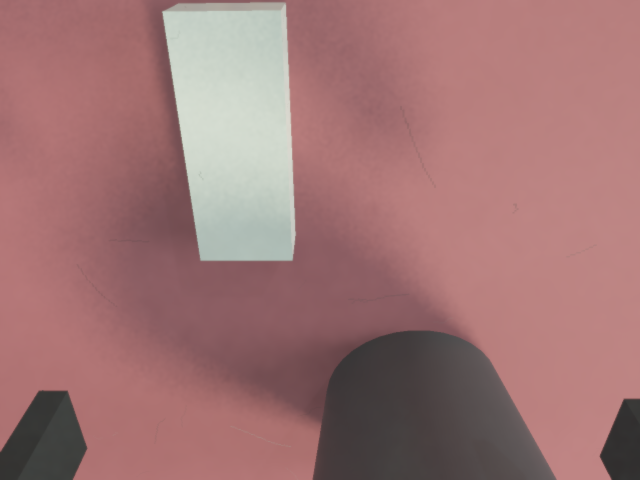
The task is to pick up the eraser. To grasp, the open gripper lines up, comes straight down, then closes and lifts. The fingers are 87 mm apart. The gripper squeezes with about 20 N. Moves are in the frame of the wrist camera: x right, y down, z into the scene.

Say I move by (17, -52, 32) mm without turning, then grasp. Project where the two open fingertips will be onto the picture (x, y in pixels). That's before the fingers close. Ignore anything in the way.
(220, 141) and (608, 144)

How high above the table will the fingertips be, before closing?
5 mm

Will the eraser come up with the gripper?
No

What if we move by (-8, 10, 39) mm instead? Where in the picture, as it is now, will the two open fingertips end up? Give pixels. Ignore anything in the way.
(119, 406) and (483, 411)
